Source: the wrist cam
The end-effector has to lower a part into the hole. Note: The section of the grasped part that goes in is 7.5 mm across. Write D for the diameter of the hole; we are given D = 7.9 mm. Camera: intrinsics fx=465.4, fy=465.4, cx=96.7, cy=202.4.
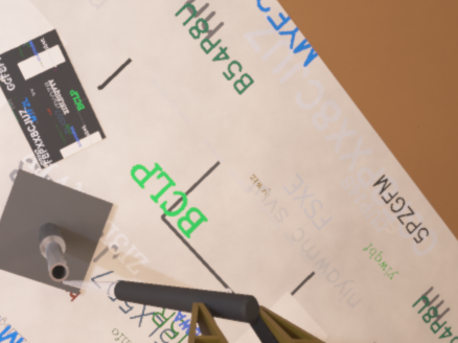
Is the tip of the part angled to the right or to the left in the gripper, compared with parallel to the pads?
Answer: left
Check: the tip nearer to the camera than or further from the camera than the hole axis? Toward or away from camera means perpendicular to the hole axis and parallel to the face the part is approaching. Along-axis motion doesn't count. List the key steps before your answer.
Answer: Tip at [63, 282], hole at [59, 272]
Gap along the axis ≈ 9.4 mm
Pushed straight in, it lands at [62, 276]
Its miss has a component of 5.3 px further from the camera
Scale that way ≈ 1.8 px/mm
Offset = 5.3 / 1.8 = 2.9 mm
So: further
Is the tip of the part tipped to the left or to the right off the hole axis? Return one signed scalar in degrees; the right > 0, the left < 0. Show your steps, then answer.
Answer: Tip at [63, 282]
50 mm back along its center line: [121, 290]
If it were straight, that would be at [73, 319]
The difference has a component of 53.9 px to the right
At about 2.39 px/mm, that's 53.9 / 2.39 = 22.6 mm
Its rear end leans asin(22.6 / 50) = 27° that way, so its tip points to the left
So: -27
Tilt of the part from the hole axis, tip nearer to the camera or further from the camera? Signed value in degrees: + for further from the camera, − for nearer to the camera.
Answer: 5
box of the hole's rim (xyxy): [51, 265, 66, 279]
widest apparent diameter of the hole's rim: 15 px
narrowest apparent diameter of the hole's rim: 14 px
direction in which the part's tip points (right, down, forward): [-0.55, 0.07, 0.83]
